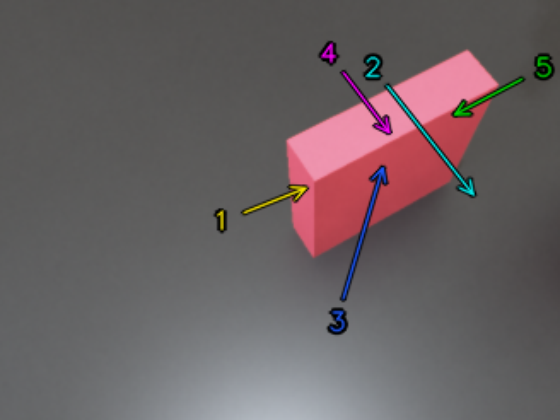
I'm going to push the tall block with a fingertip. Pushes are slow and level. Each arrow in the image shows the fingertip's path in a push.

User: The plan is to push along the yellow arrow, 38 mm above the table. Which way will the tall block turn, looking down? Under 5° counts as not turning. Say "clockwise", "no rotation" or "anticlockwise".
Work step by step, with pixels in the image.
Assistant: The push goes from (243, 212) to (305, 188).
In the image, it goes mostly right.
The center of mass is at (382, 164). Projected to the push's height, it's at (385, 155).
The push's line passes through the center of mass.
Pushing right, through the center of mass, slides it with almost no turn.
Answer: no rotation
